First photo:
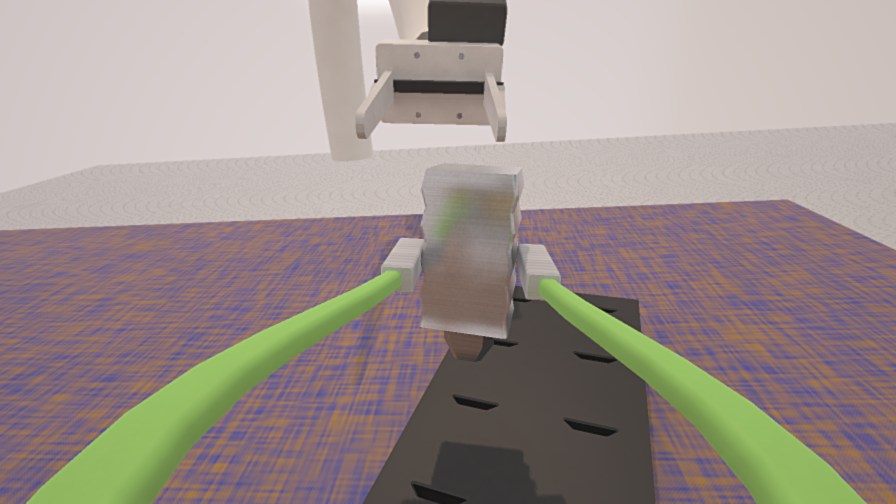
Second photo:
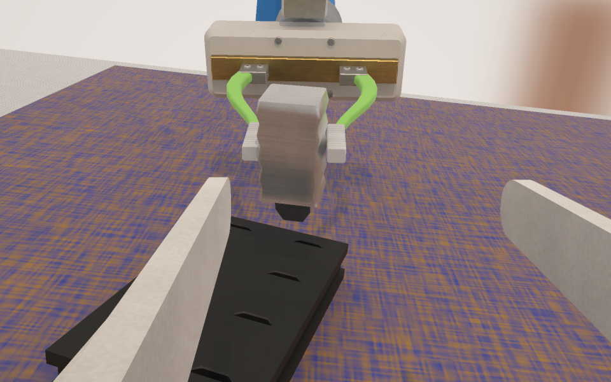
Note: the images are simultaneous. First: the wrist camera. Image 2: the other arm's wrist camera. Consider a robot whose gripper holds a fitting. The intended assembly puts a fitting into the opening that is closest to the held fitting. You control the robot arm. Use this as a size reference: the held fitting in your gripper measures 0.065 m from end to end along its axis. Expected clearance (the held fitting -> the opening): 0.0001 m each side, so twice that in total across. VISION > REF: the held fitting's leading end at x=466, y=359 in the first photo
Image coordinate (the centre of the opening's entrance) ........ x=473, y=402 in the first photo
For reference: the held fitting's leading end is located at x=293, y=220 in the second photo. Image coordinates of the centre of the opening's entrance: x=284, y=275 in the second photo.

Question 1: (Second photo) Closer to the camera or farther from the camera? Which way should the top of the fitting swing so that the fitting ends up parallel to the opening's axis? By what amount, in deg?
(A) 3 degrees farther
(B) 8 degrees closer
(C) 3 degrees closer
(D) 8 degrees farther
D

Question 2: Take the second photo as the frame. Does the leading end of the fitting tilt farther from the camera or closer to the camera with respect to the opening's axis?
Farther

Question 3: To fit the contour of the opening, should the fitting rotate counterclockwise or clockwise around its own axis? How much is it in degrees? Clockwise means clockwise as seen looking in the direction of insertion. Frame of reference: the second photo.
Clockwise, 7 degrees

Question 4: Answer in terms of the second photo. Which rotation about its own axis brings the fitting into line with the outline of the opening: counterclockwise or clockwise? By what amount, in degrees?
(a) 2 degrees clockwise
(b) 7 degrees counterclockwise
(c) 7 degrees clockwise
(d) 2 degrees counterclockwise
c

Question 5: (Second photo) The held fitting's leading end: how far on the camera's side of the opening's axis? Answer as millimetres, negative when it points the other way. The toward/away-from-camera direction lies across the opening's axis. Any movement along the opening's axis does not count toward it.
-8

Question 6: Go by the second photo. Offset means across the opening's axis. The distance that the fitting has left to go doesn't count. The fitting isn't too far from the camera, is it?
Yes, it is.

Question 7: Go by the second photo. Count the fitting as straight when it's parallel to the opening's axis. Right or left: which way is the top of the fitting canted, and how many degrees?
Left, 5 degrees

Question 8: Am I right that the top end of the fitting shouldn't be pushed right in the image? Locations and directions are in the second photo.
No

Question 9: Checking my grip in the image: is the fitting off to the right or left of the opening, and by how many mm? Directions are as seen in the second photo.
Right, 1 mm

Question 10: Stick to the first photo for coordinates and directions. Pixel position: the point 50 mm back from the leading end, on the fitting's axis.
x=473, y=217

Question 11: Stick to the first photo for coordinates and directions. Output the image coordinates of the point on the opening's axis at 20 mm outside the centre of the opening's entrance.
x=471, y=361

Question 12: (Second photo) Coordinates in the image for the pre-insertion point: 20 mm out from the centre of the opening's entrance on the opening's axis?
x=288, y=239

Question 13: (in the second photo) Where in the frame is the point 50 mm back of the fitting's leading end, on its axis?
x=293, y=126

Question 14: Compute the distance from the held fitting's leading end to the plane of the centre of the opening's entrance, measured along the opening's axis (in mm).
27 mm

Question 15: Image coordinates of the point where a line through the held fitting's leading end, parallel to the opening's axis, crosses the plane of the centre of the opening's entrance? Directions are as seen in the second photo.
x=288, y=268

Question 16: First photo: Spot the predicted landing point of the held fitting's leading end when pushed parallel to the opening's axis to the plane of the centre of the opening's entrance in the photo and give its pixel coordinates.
x=470, y=417

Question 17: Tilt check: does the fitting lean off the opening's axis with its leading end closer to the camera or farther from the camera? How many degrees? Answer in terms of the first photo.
Closer, 8 degrees

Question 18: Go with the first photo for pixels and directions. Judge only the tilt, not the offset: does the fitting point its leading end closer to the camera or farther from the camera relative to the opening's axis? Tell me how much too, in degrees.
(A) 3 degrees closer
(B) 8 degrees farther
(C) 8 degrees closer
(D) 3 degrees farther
C
